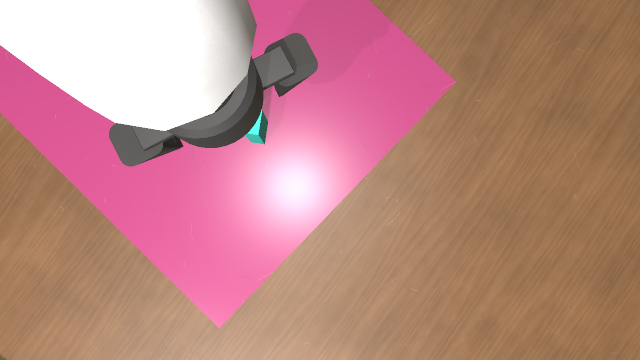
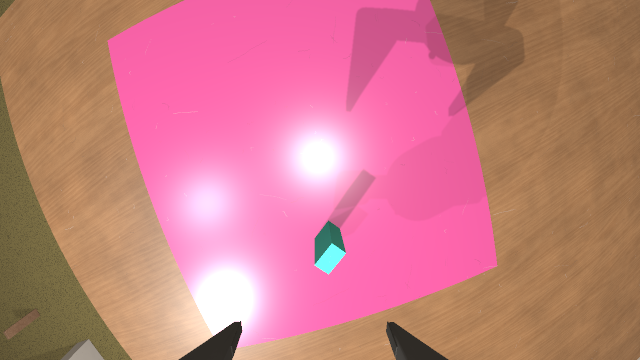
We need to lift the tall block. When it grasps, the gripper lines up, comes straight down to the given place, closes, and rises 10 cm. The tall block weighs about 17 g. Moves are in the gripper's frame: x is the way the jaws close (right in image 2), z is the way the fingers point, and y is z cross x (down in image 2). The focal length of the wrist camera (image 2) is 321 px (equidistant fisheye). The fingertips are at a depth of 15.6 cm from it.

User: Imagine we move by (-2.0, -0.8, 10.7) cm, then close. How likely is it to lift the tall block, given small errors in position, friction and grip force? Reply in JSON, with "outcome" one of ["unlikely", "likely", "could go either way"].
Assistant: {"outcome": "unlikely"}
